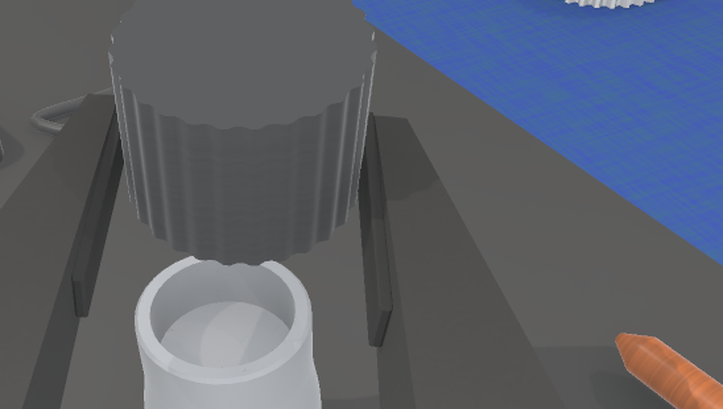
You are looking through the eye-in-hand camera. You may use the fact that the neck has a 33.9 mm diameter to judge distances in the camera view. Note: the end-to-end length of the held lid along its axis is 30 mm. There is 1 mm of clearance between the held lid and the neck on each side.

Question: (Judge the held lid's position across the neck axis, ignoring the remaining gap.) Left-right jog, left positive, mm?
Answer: 6.0 mm

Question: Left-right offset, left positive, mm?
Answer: -6.0 mm

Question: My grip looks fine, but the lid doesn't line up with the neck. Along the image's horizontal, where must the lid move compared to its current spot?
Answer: To the left of it.

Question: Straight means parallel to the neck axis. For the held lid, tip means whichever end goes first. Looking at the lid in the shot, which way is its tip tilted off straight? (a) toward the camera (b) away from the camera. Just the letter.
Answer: b

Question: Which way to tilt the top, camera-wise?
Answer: Away from the camera.

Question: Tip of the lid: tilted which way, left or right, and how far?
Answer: 3° to the left

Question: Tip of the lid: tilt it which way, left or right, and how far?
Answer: 3° to the right

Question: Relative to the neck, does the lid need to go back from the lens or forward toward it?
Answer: Forward toward the lens, 5.9 mm.
